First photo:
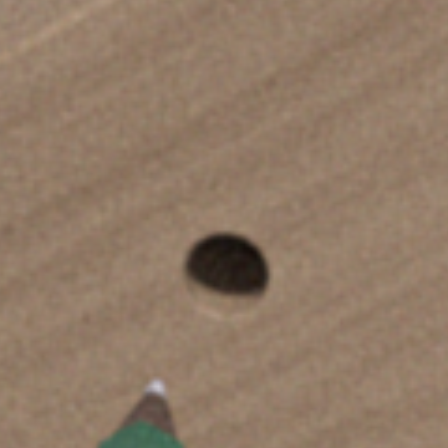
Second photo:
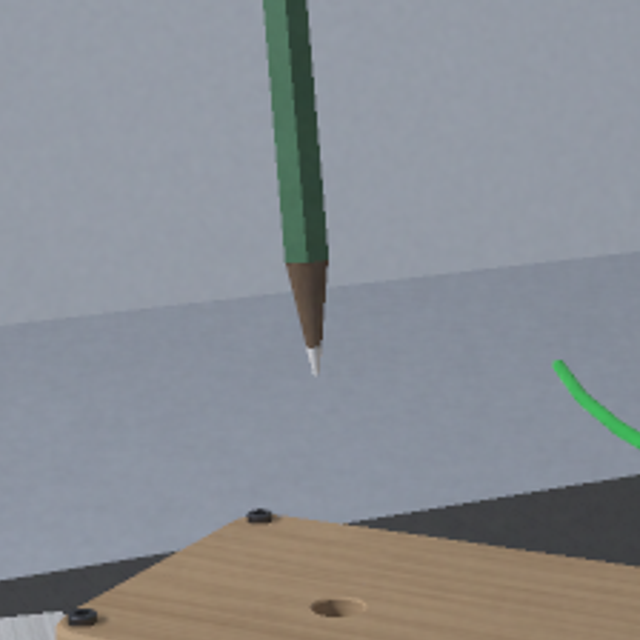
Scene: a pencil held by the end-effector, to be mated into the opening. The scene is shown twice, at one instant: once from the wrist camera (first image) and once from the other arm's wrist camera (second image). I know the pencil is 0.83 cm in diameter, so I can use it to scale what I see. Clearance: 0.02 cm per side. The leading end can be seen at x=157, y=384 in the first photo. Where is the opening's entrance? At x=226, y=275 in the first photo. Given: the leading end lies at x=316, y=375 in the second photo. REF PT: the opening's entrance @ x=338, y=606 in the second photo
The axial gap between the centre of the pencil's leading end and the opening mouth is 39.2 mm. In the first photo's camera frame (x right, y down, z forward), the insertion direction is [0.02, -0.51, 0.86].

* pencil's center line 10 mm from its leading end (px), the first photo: x=149, y=426
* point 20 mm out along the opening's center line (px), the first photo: x=205, y=345
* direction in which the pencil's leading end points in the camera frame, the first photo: [-0.03, -0.50, 0.86]
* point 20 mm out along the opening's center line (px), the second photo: x=332, y=486
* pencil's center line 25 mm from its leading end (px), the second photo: x=303, y=222
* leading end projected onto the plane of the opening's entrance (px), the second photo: x=329, y=615
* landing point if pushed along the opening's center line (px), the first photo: x=203, y=243
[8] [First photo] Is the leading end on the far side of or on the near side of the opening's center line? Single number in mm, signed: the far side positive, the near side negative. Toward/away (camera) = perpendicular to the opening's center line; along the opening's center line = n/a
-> -2.5
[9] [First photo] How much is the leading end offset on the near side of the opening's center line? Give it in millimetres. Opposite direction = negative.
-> 2.5
